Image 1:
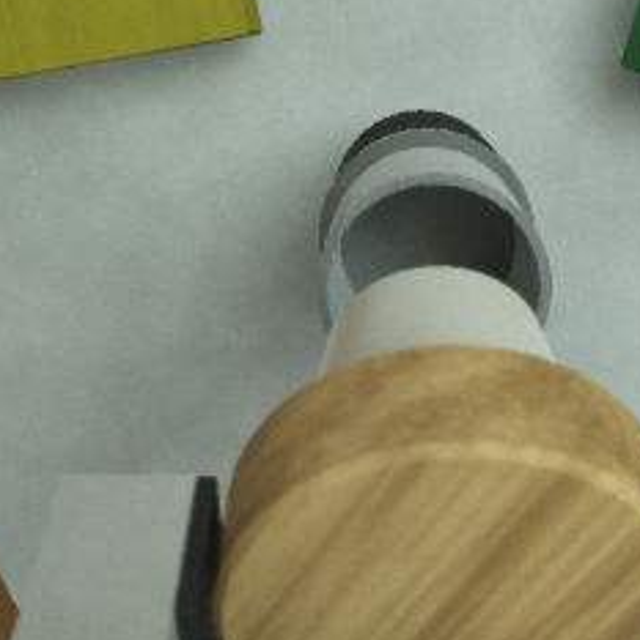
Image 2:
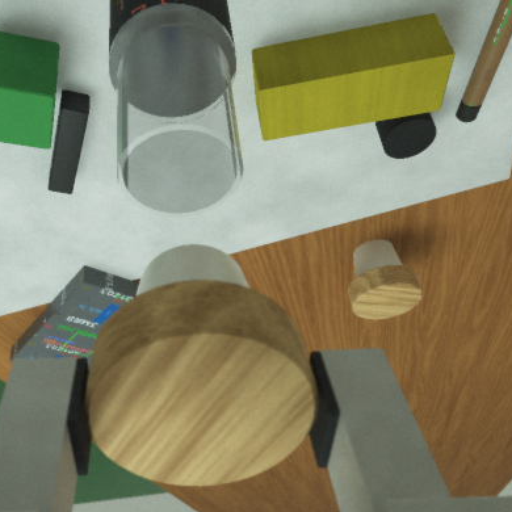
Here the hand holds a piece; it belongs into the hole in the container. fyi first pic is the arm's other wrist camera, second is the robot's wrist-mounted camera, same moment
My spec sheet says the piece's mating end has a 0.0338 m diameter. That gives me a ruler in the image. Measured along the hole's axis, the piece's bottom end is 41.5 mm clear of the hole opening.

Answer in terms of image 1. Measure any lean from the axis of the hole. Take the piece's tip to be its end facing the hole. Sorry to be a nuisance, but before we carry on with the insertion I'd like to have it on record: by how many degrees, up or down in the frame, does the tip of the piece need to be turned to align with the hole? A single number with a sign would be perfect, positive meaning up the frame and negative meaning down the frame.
-21.3°

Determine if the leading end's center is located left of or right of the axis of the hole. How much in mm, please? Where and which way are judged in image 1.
1 mm left

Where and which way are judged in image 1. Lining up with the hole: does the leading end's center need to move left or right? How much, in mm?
1 mm right
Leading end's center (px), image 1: (435, 359)
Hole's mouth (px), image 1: (434, 291)
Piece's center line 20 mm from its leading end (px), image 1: (442, 462)
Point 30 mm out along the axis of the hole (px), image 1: (440, 336)
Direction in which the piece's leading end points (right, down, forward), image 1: [-0.03, -0.62, 0.78]
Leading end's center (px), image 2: (192, 289)
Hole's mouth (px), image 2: (180, 175)
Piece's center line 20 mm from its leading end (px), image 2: (195, 339)
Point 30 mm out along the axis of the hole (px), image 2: (185, 255)
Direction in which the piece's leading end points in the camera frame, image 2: [-0.03, -0.62, 0.78]
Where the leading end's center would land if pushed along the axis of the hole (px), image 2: (183, 174)
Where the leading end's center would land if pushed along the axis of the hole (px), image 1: (427, 291)
